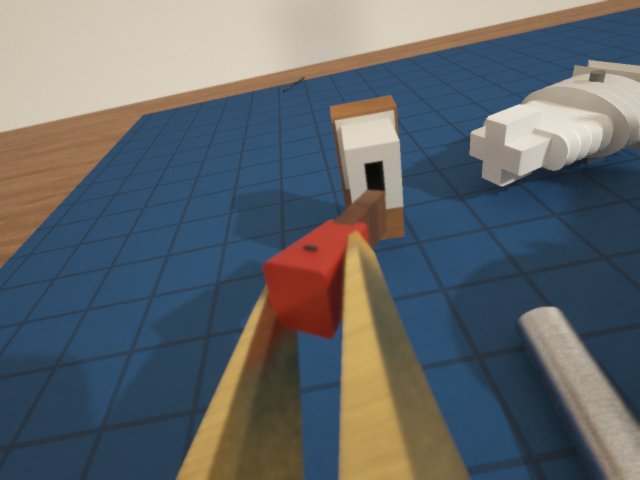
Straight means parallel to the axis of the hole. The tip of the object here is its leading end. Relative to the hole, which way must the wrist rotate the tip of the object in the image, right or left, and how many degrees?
Left, 25 degrees
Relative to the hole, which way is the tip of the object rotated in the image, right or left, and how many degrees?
Right, 25 degrees
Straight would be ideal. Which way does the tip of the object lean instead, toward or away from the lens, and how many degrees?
Away from the lens, 14°
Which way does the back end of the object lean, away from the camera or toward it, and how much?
Toward the camera, 14 degrees.
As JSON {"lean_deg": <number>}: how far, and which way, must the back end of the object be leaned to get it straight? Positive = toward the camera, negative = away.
{"lean_deg": -14}
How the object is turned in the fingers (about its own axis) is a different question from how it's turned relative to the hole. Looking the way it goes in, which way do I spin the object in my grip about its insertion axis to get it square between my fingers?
Counterclockwise
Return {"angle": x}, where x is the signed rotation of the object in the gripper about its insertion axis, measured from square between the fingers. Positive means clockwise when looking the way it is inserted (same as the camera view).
{"angle": 29}
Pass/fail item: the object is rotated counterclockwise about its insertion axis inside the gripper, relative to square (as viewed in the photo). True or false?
False
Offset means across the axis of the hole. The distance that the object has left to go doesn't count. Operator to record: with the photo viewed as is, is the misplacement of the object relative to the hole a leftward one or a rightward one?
Leftward
